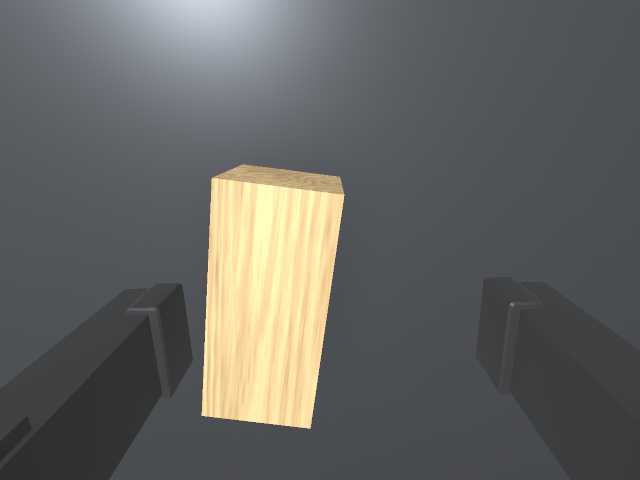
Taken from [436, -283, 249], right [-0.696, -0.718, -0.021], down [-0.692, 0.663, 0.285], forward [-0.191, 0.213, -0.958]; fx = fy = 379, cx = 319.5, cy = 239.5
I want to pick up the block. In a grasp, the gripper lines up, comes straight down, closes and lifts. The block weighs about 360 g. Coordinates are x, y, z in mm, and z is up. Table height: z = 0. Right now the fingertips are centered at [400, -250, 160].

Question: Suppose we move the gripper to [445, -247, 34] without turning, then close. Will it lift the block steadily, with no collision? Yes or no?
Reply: No

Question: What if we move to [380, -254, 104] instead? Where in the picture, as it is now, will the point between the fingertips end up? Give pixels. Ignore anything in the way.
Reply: [370, 280]

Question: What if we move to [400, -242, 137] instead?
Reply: [311, 302]

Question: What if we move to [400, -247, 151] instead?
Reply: [324, 312]

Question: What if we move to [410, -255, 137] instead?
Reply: [319, 254]

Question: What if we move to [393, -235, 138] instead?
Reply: [311, 330]

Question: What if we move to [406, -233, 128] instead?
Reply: [284, 295]

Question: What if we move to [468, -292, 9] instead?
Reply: [300, 73]
